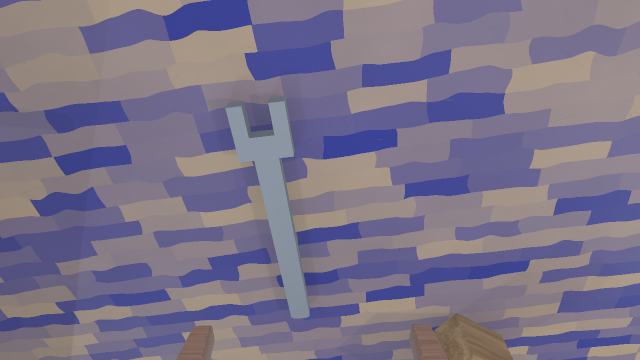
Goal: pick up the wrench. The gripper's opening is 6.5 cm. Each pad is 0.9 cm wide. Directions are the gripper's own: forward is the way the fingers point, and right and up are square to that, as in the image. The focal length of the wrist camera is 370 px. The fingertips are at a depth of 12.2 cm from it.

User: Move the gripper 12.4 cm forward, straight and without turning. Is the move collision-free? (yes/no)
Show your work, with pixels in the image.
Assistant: Path of the gripper's tip: (312, 331) to (312, 156)
Height above the table: 12.6 cm to 0.2 cm
After 11.8 cm, a finger hits the wrench at (257, 156).
Answer: no

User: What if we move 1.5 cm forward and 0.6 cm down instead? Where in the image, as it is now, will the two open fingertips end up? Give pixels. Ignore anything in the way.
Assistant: (224, 308) and (399, 307)

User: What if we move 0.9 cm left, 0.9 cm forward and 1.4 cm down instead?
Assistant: (200, 335) and (375, 334)

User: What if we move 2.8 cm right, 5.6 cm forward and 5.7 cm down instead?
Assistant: (303, 309) and (423, 308)
